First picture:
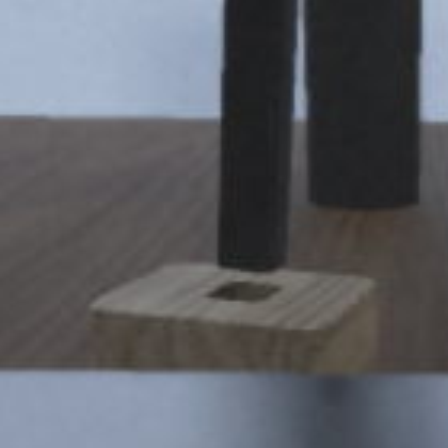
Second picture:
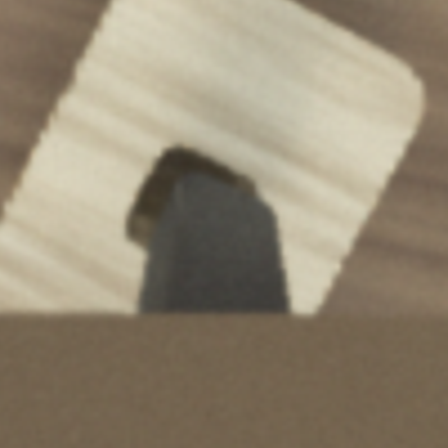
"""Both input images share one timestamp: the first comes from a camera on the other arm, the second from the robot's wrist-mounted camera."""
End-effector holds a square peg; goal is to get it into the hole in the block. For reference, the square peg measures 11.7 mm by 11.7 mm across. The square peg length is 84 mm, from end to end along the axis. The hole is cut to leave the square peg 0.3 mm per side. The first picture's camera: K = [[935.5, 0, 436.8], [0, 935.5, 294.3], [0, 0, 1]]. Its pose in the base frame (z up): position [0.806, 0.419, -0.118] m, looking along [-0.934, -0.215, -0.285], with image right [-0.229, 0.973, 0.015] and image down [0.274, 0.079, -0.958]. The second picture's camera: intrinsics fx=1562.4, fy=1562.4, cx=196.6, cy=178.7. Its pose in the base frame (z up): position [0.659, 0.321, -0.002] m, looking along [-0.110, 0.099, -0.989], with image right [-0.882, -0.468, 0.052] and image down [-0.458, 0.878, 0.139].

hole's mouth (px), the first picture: (245, 291)
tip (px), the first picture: (252, 263)
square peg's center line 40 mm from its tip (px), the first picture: (259, 60)
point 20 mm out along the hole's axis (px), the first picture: (241, 193)
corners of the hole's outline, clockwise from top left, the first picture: (203, 297), (230, 281), (286, 285), (261, 302)
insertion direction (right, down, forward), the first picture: [-0.02, 0.96, 0.29]
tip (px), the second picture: (211, 235)
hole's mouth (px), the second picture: (191, 212)
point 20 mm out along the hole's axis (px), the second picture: (201, 245)
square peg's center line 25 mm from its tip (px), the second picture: (211, 302)
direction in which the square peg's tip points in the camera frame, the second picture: [0.01, -0.21, 0.98]
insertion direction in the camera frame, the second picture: [-0.05, -0.14, 0.99]
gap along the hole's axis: 5.3 mm
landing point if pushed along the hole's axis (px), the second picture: (208, 227)
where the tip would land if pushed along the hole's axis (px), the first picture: (253, 288)

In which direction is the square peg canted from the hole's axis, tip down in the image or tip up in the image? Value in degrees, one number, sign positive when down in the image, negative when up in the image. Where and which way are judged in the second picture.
-4

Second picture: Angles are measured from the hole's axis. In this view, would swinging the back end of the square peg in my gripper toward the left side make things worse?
Yes

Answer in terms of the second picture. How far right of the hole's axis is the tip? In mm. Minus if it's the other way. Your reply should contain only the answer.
1.9

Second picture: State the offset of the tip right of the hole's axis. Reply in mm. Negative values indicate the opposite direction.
1.9

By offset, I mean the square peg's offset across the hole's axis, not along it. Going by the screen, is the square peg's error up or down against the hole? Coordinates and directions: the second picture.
The error is down on the screen.
